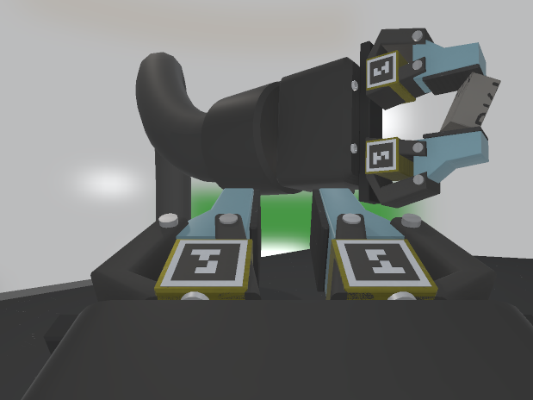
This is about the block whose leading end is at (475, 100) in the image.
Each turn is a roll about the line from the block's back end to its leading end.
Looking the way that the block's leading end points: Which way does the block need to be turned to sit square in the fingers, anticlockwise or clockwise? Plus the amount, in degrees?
22.7° clockwise
